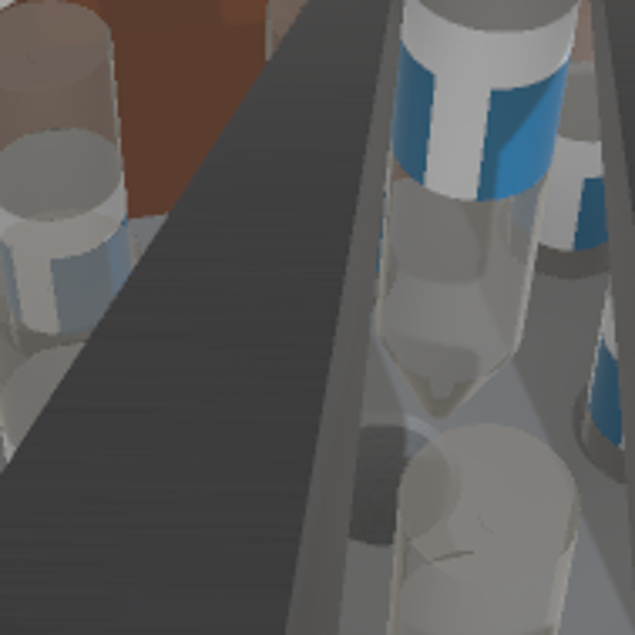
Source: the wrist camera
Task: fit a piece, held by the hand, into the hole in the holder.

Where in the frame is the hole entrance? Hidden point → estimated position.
(383, 477)

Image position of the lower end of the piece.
(439, 403)

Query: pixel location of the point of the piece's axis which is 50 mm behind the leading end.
(473, 132)

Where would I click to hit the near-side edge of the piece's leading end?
(438, 418)

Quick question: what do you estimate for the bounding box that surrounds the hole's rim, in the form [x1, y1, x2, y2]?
[313, 418, 452, 539]

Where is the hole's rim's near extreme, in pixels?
(377, 539)

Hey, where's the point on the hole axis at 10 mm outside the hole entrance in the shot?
(386, 434)

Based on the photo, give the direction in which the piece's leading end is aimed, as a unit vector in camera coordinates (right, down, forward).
[-0.09, 0.79, 0.60]

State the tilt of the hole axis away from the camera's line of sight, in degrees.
34 degrees

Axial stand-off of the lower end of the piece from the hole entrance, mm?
21 mm

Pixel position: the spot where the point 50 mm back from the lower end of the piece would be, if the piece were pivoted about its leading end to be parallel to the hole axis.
(464, 131)

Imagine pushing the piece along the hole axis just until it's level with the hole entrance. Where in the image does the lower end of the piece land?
(430, 495)

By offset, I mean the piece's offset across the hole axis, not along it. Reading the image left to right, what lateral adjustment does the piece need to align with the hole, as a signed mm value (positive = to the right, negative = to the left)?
-7 mm

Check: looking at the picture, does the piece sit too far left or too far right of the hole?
Too far right

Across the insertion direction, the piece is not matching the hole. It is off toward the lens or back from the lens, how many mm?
Toward the lens, 2 mm.

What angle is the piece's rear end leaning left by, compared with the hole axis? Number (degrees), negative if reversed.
-1
